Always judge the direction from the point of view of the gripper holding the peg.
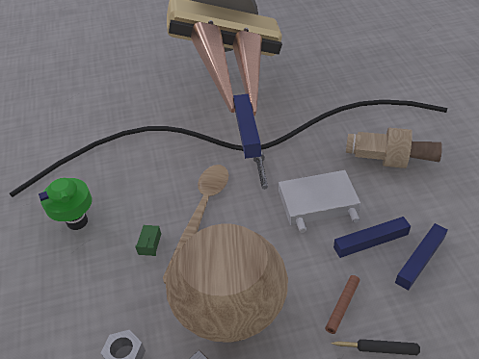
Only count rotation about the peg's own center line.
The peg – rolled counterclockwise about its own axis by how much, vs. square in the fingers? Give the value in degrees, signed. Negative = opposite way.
-19
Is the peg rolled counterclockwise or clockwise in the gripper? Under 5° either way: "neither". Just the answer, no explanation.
Clockwise
